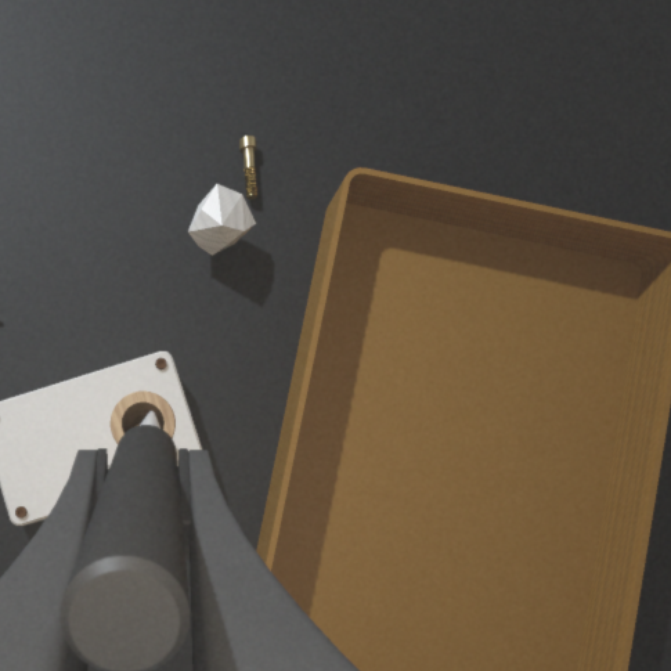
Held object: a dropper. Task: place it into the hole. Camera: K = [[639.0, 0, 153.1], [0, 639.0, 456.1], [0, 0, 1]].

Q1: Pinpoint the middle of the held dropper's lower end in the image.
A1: (151, 414)

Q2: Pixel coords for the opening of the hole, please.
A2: (142, 423)

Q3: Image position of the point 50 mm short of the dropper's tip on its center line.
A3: (146, 450)

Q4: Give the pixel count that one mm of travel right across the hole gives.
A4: 3.2

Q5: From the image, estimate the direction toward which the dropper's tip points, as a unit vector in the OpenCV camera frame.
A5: [0.02, -0.22, 0.98]

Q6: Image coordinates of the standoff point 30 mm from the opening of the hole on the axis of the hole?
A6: (141, 409)

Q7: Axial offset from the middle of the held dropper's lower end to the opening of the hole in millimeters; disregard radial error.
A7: Can't tell exactly when looking along the axis: probably 0 to 20 mm. A side view would help.

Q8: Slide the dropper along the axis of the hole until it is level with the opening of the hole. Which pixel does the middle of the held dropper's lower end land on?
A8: (151, 419)

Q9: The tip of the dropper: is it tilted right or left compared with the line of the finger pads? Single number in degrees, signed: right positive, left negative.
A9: 1

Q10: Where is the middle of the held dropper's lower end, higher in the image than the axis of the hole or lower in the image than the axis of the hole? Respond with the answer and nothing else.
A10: higher

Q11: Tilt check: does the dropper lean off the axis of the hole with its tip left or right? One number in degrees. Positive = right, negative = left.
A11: 1

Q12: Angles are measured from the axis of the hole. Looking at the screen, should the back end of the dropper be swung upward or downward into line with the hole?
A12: upward

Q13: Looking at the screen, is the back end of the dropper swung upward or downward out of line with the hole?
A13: downward
